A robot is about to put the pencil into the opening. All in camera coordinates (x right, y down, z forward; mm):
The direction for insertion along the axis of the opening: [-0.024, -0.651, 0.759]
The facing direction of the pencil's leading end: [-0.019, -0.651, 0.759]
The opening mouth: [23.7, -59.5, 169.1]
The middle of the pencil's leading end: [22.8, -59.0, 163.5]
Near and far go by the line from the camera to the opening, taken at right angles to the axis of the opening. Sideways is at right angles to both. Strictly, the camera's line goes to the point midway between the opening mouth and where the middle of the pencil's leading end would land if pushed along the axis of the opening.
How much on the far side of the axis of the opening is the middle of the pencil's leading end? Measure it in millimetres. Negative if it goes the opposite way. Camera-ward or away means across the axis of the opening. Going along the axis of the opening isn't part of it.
-3.4

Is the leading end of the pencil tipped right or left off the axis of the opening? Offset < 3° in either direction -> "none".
none

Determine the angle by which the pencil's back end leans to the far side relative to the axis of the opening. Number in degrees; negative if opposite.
-0.1
